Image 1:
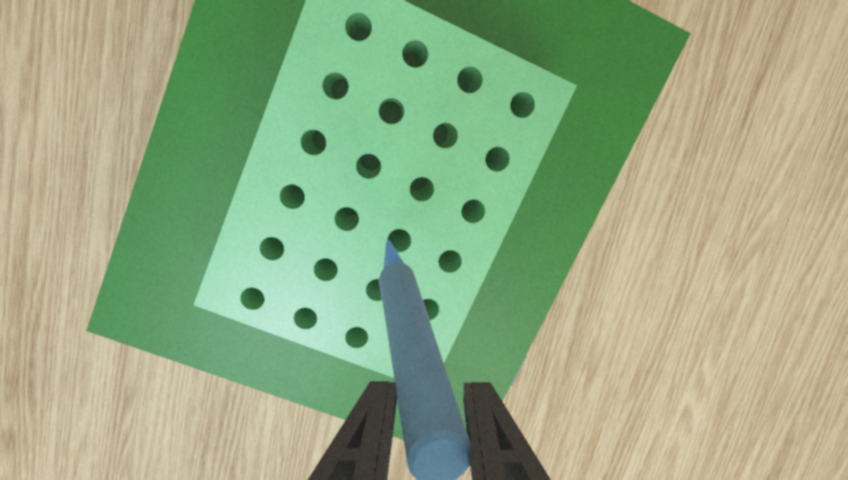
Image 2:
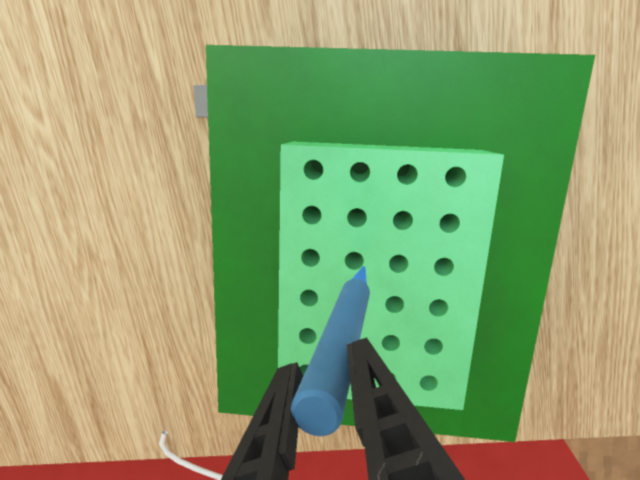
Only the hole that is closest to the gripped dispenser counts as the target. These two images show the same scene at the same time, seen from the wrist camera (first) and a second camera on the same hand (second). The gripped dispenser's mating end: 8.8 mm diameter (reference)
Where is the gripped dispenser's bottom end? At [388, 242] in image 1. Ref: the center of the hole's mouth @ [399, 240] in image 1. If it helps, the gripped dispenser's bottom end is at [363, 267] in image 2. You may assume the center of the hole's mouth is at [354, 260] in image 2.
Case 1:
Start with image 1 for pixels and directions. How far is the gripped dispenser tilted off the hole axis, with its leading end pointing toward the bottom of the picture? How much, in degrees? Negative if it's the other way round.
-5
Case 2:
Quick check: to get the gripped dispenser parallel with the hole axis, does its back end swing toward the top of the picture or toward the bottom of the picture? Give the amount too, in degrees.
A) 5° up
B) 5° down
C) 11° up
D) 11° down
A
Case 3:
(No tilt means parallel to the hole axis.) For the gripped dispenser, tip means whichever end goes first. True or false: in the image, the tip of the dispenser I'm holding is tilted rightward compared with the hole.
False
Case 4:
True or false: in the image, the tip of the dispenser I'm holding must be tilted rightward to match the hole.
True
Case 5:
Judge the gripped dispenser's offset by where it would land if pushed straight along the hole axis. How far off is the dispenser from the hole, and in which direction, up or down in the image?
1.6 mm up
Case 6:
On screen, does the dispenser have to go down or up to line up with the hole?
Down
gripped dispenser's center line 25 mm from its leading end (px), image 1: [394, 268]
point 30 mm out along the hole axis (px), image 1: [401, 261]
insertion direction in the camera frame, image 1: [-0.07, -0.23, 0.97]
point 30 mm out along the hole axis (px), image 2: [353, 283]
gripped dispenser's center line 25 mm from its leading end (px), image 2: [358, 284]
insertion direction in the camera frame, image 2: [0.09, -0.27, 0.96]
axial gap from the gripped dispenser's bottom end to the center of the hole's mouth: 9.9 mm
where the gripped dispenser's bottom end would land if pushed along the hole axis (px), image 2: [363, 261]
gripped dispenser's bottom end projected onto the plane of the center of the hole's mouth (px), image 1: [388, 236]
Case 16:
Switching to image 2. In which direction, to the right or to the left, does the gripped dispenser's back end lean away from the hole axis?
left
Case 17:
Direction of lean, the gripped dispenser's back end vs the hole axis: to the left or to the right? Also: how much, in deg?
6° left
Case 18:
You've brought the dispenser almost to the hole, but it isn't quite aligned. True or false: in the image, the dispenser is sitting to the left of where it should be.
False
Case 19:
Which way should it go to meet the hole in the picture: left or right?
Left
